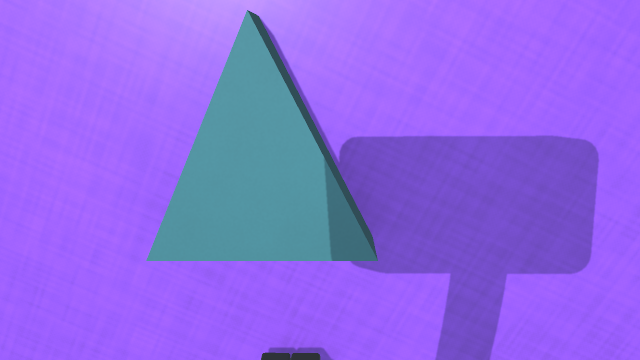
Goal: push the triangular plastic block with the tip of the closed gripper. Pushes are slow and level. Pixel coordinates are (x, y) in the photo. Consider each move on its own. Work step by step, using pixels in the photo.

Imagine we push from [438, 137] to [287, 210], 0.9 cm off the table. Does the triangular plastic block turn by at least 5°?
Center of mass: [261, 176]
Looking along the push, its line passes 1.1 cm left of the center of mass.
Pushing on the left turns it clockwise.
Answer: Yes.

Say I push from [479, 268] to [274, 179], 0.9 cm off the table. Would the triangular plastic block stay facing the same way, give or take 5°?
Center of mass: [261, 176]
Looking along the push, its line passes 0.1 cm right of the center of mass.
The fingertip meets that side 51° from head-on, so it slides along it, and the force ends up left of the center of mass.
That turns it clockwise.
Answer: No.

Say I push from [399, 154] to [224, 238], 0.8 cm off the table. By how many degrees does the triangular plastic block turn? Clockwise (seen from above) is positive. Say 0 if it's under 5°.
Center of mass: [261, 176]
Looking along the push, its line passes 1.1 cm left of the center of mass.
Pushing on the left turns it clockwise.
Answer: 62
